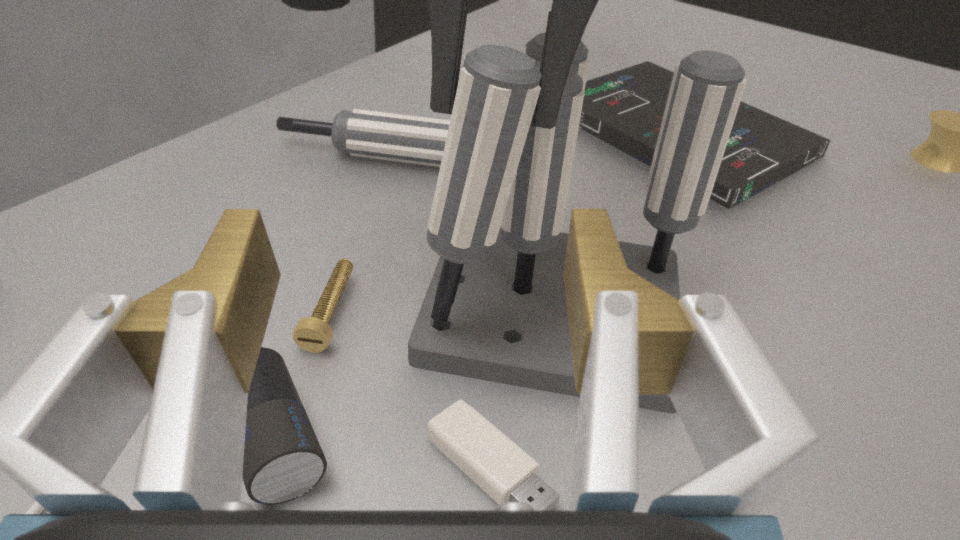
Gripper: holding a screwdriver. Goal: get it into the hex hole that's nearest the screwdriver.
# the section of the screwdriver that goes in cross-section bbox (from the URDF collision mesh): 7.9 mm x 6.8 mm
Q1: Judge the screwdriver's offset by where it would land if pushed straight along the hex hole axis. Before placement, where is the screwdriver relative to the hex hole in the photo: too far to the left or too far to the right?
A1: It's too far to the left.
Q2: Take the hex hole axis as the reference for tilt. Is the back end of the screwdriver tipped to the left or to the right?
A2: right
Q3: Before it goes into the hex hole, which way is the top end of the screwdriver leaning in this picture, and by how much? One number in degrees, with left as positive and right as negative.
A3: -9°
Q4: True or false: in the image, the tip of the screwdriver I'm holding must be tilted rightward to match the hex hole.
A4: True
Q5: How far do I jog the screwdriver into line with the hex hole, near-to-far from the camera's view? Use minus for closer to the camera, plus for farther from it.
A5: +4.4 mm
